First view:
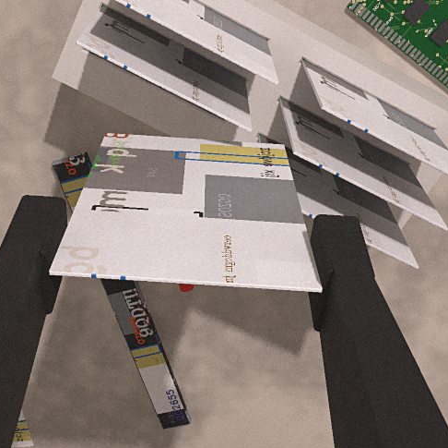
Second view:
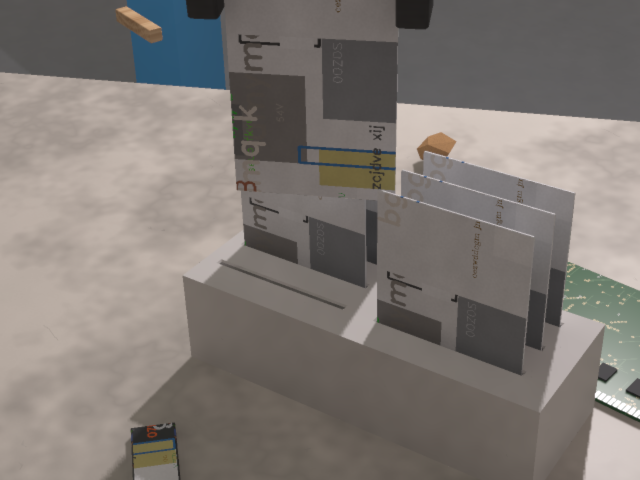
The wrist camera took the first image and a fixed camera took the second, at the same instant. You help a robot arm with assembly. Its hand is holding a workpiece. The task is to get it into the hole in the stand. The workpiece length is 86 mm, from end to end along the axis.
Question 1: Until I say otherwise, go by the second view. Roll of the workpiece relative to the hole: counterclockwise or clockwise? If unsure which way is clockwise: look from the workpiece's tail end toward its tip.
counterclockwise
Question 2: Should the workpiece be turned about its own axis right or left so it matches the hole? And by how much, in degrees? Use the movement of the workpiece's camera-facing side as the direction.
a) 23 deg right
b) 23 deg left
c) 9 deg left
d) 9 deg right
b
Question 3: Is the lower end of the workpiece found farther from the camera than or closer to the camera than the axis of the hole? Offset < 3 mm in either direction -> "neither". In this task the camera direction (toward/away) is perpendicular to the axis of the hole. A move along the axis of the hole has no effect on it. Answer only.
closer
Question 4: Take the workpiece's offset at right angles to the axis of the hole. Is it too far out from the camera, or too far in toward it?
Too far in toward the camera, 7.8 mm.
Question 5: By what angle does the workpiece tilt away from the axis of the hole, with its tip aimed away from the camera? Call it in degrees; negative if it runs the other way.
-1
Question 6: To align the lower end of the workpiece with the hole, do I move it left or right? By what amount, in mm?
13.5 mm left
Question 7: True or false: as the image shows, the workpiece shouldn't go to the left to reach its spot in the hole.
False
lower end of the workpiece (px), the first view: (194, 139)
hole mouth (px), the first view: (156, 84)
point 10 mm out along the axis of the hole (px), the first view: (154, 92)
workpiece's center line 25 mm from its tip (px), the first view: (192, 169)
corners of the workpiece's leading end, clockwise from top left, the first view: (110, 132), (279, 144), (279, 146), (110, 135)
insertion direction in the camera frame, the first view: [0.03, -0.49, 0.87]
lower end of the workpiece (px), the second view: (315, 195)
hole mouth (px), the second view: (280, 283)
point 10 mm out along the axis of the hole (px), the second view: (278, 260)
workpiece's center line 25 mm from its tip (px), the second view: (313, 128)
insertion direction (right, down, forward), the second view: [0.02, 0.84, 0.54]
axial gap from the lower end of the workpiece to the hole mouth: 40.6 mm
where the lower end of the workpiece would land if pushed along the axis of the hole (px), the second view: (318, 294)
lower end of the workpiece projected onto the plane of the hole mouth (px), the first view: (197, 100)
